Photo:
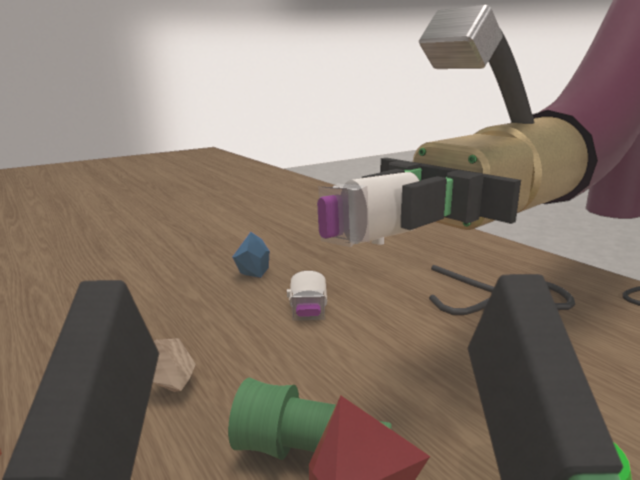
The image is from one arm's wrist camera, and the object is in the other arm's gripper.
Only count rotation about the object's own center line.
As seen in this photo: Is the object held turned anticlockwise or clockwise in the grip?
Anticlockwise
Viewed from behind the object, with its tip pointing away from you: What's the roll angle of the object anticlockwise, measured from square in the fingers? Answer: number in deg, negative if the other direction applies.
-7.3
